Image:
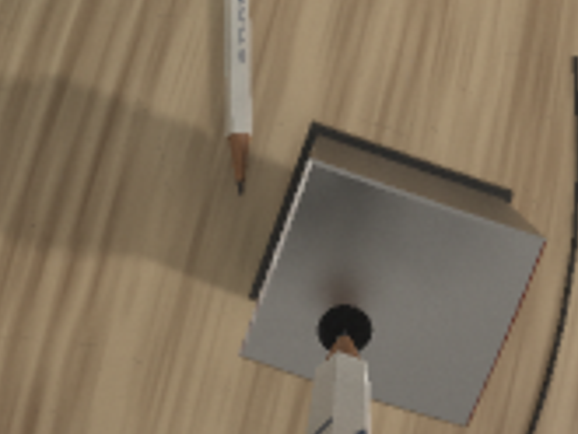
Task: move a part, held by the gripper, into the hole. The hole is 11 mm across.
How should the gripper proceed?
It's lined up and straight, so slide it straight in.
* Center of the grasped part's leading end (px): (344, 332)
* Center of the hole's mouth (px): (344, 330)
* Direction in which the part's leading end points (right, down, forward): [0.03, 0.00, 1.00]
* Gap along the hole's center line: 1.0 mm
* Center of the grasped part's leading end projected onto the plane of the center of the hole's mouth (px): (344, 330)
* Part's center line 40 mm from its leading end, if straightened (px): (345, 421)
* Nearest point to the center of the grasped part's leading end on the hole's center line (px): (344, 332)
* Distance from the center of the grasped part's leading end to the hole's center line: 0.0 mm
